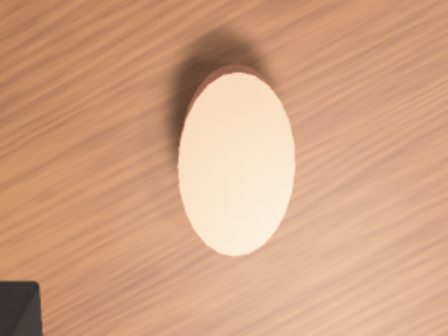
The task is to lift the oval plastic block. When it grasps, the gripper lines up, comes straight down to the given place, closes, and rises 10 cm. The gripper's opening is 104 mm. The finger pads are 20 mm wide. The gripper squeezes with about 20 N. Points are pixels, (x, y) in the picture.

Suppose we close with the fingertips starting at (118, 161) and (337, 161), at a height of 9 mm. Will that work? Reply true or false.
true
